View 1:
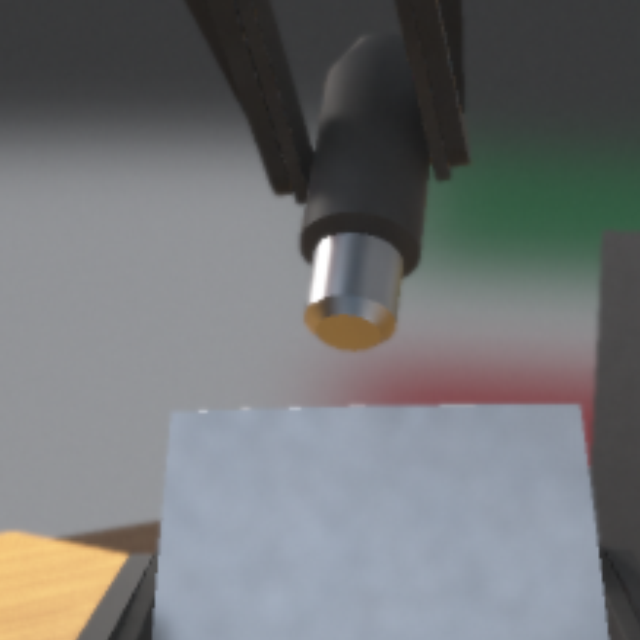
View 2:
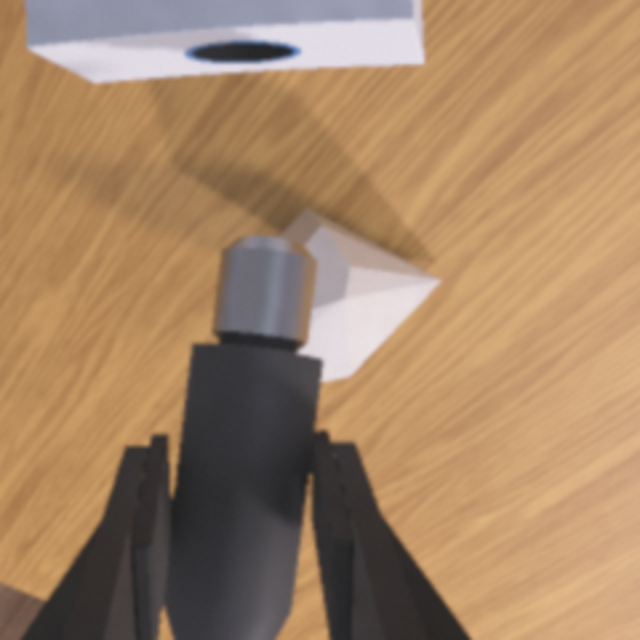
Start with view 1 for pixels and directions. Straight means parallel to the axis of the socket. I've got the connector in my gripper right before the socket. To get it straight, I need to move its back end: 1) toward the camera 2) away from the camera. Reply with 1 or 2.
2
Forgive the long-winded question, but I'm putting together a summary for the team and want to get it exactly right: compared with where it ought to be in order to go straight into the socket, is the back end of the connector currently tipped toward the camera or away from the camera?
Toward
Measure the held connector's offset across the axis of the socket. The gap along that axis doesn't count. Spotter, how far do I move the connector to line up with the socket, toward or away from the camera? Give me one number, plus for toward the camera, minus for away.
+1.6 mm
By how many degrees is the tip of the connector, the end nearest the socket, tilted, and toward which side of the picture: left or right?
7° to the left
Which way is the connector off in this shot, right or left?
It's off to the left.
